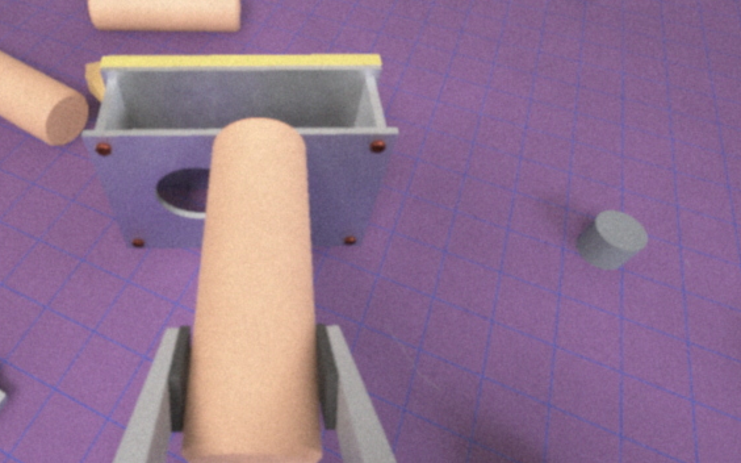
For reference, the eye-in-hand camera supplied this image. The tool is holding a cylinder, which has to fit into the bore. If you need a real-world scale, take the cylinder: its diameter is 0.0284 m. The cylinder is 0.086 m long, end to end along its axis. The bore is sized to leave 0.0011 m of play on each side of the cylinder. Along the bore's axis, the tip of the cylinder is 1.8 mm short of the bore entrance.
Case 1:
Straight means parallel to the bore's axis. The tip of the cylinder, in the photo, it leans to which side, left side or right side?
right

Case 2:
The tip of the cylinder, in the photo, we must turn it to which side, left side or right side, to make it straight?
left

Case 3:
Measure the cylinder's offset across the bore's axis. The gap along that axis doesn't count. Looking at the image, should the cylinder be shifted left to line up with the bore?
Yes

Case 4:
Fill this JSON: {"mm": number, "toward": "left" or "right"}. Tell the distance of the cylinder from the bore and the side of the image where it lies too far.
{"mm": 19.7, "toward": "right"}

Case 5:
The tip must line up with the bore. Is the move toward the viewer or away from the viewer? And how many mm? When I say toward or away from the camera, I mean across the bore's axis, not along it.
Away, 28.4 mm

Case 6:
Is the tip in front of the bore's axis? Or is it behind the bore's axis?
In front

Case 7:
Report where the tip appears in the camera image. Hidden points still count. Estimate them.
x=259, y=147

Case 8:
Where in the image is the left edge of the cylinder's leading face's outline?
x=219, y=144

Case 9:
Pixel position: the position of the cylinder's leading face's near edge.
x=262, y=118

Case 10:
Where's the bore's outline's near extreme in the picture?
x=197, y=167

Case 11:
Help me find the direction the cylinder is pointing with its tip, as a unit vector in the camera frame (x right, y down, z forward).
[0.02, -0.78, 0.63]

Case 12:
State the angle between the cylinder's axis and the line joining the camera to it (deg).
48°

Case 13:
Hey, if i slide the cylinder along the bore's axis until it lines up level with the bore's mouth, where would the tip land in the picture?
x=259, y=143

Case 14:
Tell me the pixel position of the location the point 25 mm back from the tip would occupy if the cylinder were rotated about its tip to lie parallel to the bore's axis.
x=260, y=214
